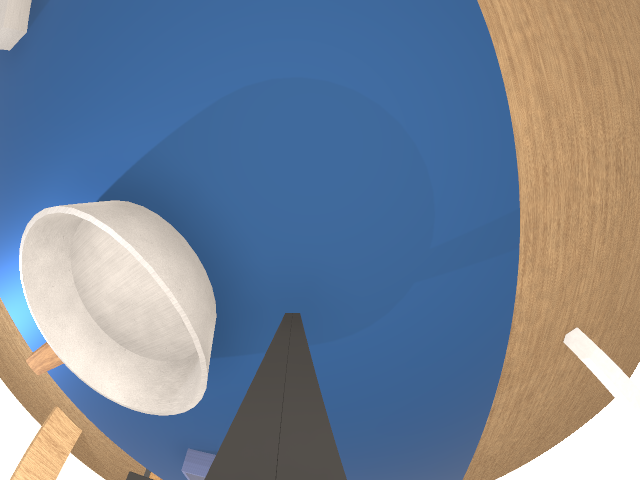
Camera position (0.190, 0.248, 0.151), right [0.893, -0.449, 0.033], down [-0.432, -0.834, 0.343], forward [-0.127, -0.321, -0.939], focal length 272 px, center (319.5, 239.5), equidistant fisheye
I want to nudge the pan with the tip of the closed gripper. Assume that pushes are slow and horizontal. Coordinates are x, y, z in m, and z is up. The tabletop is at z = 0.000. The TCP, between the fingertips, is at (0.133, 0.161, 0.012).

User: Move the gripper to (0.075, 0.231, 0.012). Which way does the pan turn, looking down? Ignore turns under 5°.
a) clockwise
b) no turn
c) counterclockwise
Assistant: c

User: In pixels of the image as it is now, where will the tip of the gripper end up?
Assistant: (161, 265)

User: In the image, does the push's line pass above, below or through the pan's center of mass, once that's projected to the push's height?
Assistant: Above it

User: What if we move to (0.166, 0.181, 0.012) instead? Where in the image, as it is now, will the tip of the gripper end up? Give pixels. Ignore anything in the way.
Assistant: (325, 272)

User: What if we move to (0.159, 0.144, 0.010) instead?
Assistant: (342, 320)
